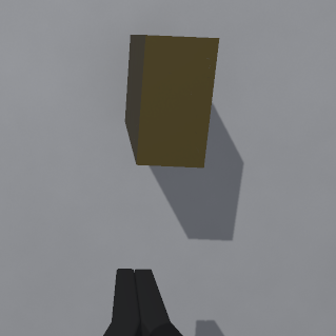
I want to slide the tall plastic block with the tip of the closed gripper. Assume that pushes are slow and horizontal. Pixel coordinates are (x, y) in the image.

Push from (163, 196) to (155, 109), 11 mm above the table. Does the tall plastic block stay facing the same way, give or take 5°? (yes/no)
yes
